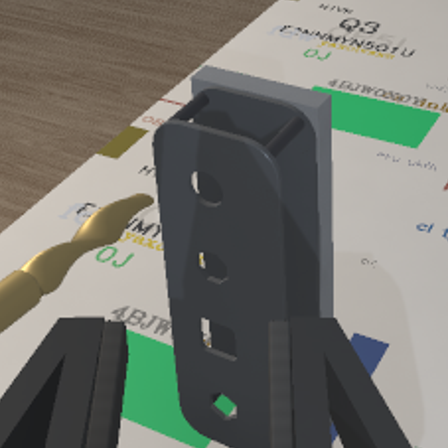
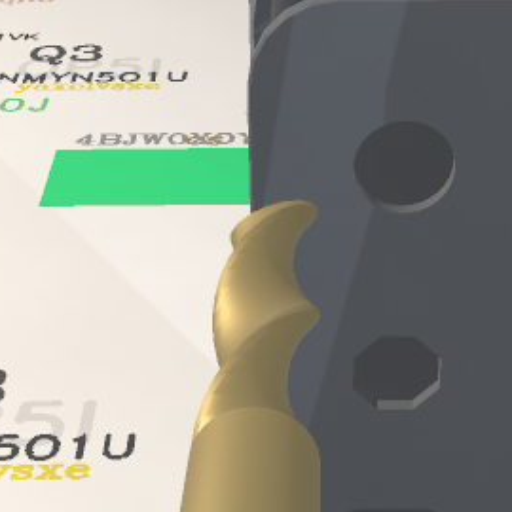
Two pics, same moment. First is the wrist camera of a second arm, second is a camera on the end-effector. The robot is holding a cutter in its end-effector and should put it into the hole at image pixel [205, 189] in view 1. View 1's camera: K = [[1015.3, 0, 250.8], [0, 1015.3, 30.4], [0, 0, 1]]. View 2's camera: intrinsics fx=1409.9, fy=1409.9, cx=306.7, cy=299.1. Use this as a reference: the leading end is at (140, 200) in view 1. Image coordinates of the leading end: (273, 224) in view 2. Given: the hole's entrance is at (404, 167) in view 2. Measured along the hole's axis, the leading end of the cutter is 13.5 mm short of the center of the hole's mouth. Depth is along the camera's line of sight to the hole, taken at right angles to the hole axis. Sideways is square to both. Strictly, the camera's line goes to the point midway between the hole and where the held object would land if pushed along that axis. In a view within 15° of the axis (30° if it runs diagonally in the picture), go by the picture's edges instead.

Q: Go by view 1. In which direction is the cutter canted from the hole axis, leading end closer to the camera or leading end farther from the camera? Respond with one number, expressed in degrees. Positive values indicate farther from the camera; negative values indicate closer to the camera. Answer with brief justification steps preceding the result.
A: If it were straight, the cutter would be seen about 51° from end-on
It's seen about 47° from end-on
Its tail end leans 51 - 47 = 4° closer to the camera, so its leading end points farther from the camera
Answer: 4
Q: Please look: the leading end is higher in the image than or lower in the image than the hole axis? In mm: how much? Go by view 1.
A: higher, 12.0 mm
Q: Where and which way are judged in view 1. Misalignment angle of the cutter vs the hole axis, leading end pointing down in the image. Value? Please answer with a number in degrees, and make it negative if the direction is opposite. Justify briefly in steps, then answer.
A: Leading end at (140, 200)
50 mm back along its center line: (38, 278)
If it were straight, that would be at (41, 292)
The difference has a component of 12.0 px up in the image
At about 3.44 px/mm, that's 12.0 / 3.44 = 3.5 mm
Its tail end leans asin(3.5 / 50) = 4° that way, so its leading end points down in the image
Answer: 4
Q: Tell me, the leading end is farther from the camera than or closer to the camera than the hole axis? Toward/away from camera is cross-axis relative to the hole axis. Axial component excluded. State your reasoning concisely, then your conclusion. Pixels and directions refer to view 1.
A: View 1: leading end at (140, 200), hole at (205, 189)
View 2: leading end at (273, 224), hole at (404, 167)
Let g be the gap along the axis, d the offset away from view 1's camera, and s the offset downward in view 1
s ≈ -12.0 mm
In view 1 it looks 17.9 mm out along the axis: 0.74 g + 0.68 d + 0.02 s = 17.9
In view 2 it looks -17.0 mm across the axis (right is positive): -0.76 d + 0.65 s = -17.0
Solving: g = 13.4 mm, d = 12.1 mm
Answer: farther
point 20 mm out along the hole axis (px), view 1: (172, 222)
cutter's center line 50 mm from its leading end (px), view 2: (257, 431)
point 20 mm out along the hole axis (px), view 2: (414, 240)
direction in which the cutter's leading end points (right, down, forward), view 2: [0.01, -0.43, 0.90]
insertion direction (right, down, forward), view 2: [0.00, -0.52, 0.86]
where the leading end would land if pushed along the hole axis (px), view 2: (276, 177)
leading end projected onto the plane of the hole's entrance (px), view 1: (163, 179)
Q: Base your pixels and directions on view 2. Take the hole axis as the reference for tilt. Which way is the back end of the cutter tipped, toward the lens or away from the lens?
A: Toward the lens
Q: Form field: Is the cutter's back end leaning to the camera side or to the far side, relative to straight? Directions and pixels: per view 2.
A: The back end leans 6° to the camera side.
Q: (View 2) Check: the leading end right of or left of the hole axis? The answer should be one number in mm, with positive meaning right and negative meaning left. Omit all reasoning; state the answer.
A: -17.0
